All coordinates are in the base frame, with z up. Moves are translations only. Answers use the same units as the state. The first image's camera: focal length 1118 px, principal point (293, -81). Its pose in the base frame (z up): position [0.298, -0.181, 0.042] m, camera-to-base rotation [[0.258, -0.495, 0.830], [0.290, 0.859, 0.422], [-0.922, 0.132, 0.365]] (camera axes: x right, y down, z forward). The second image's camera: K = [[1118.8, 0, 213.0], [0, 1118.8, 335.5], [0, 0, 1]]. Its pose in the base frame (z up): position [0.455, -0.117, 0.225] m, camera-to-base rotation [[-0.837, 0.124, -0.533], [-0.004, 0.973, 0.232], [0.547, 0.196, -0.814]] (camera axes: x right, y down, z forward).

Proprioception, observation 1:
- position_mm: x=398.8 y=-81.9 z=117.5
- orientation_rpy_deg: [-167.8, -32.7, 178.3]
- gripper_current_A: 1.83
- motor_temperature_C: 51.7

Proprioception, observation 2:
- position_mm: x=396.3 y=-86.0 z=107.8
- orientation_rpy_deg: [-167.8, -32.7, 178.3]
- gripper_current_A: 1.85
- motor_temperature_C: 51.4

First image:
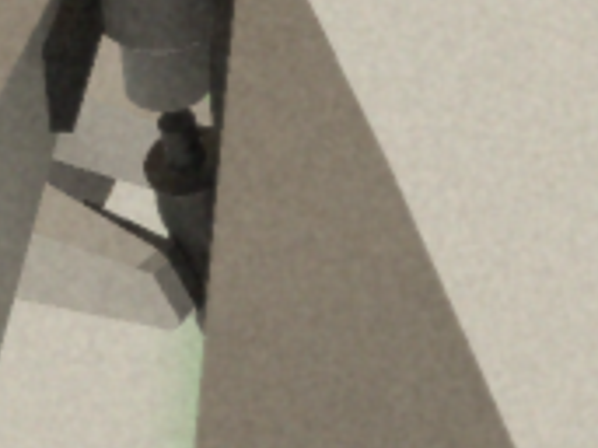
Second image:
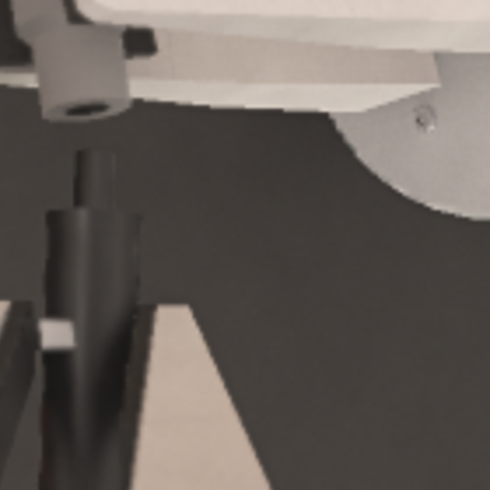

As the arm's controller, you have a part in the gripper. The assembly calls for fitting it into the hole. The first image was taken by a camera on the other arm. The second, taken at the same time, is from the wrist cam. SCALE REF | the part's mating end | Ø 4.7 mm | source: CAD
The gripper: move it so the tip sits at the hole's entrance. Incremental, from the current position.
x=0.6 y=-4.9 z=-0.6
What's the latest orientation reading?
[-167.8, -32.7, 178.3]
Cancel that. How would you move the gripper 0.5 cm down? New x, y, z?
x=396.3 y=-86.0 z=102.8
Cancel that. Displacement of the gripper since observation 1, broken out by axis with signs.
x=-2.5 y=-4.1 z=-9.7
